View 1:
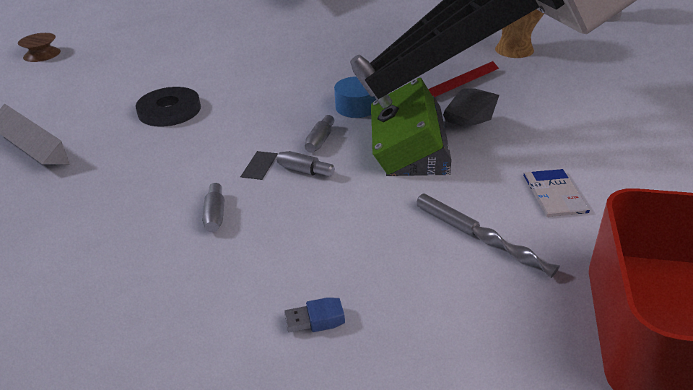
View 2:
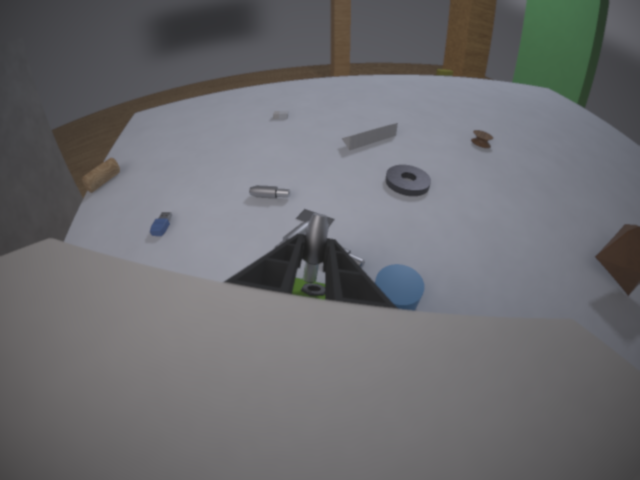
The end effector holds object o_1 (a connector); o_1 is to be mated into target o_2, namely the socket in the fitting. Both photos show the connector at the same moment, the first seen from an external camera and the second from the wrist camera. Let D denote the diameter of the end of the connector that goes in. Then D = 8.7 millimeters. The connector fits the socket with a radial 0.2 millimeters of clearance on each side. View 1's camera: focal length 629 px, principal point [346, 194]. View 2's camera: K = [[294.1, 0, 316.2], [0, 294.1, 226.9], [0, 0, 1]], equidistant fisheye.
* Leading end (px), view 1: [388, 105]
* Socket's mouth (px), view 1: [387, 112]
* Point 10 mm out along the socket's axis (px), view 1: [380, 102]
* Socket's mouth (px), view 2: [314, 288]
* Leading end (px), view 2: [309, 281]
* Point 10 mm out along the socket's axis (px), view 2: [316, 274]
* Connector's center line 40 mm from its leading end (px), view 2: [319, 218]
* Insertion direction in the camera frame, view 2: [-0.12, 0.96, 0.24]
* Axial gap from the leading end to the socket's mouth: 6.2 mm
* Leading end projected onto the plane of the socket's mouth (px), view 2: [308, 290]
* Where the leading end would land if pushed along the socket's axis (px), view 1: [392, 111]
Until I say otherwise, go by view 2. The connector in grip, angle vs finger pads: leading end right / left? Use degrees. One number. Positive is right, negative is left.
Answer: 0
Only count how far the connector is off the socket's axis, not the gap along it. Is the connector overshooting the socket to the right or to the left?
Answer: left
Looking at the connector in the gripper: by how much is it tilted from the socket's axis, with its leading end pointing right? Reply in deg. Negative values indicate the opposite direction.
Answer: -2
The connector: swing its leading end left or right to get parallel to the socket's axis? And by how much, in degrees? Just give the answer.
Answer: Right, 2°
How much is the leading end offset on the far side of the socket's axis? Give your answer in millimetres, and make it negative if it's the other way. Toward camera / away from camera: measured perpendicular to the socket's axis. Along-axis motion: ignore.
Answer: -3.4
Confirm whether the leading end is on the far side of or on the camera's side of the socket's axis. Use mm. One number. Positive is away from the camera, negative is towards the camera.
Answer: -3.4
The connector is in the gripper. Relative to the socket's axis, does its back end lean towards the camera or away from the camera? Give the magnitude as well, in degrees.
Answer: Away, 2°
